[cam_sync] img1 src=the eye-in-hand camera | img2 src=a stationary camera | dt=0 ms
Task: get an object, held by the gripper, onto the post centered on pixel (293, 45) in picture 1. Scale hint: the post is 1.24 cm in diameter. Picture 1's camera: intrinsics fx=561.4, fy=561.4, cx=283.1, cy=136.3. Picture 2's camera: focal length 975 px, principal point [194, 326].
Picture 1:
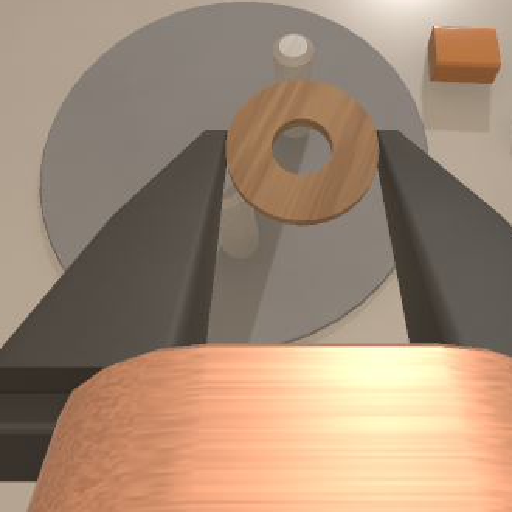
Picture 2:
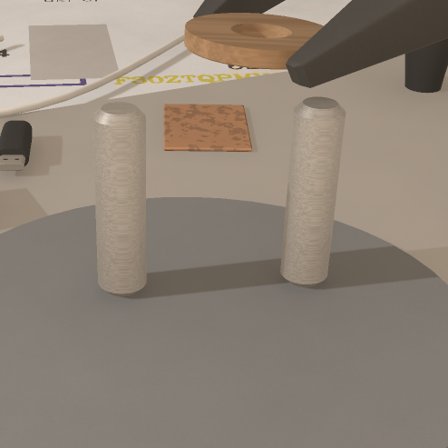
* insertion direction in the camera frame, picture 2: [-0.02, 0.84, 0.55]
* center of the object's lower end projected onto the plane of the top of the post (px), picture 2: [257, 80]
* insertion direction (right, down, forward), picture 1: [0.03, 0.48, 0.88]
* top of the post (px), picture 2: [119, 108]
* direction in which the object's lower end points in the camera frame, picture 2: [-0.06, 0.86, 0.50]
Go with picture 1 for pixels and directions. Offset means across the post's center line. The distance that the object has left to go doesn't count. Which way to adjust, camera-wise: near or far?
Far.
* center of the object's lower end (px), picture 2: [259, 48]
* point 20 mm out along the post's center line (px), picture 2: [117, 21]
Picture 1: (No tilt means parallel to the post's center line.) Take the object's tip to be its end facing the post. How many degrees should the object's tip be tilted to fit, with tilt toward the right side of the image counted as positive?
2°
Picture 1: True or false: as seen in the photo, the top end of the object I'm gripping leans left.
False
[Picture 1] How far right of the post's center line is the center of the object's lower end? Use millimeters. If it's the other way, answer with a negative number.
2
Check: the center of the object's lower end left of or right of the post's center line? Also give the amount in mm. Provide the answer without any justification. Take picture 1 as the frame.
2 mm right
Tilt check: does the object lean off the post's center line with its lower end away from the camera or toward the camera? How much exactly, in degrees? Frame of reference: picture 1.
3 deg away
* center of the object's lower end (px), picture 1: [301, 153]
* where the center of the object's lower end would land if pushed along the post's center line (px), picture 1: [301, 167]
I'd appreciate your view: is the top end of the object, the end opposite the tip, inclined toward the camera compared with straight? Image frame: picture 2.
No
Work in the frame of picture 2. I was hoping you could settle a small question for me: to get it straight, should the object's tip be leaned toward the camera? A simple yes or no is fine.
No
